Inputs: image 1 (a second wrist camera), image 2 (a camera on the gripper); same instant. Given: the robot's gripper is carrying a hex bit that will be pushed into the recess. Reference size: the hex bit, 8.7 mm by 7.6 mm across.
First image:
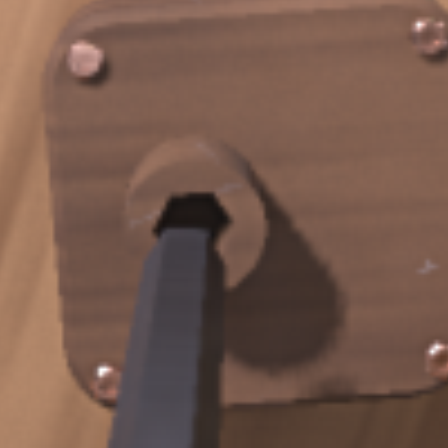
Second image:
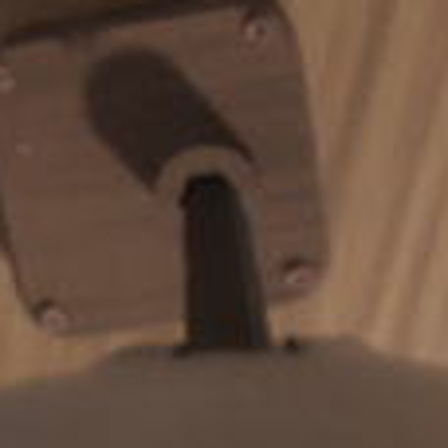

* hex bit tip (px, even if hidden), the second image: [214, 209]
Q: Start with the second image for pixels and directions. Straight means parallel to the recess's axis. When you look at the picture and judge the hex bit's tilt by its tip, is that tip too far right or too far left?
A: The tip is too far left.
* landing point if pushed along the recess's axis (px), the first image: [185, 236]
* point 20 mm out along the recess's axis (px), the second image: [207, 244]
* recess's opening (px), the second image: [208, 199]
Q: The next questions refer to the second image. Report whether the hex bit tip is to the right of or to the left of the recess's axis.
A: right
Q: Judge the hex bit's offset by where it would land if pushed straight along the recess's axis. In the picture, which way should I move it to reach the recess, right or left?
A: left
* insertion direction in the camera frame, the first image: [-0.02, -0.15, 0.99]
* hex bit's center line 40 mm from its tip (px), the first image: [165, 435]
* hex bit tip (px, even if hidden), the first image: [185, 261]
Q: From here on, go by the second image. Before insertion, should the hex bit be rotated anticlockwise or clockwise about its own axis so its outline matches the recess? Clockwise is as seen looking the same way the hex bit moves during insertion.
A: anticlockwise
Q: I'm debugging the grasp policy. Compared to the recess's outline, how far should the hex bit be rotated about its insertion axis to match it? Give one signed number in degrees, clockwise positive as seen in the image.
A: -7°
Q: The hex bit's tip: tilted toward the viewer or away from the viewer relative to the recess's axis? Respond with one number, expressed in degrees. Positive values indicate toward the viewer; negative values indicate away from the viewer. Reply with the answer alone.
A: -1
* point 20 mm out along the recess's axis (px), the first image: [194, 290]
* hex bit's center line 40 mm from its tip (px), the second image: [226, 315]
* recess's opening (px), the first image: [194, 228]
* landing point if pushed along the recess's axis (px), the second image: [214, 192]
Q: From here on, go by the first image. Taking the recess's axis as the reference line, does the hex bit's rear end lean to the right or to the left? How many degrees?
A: left, 2°
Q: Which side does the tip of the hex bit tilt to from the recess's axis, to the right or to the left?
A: right
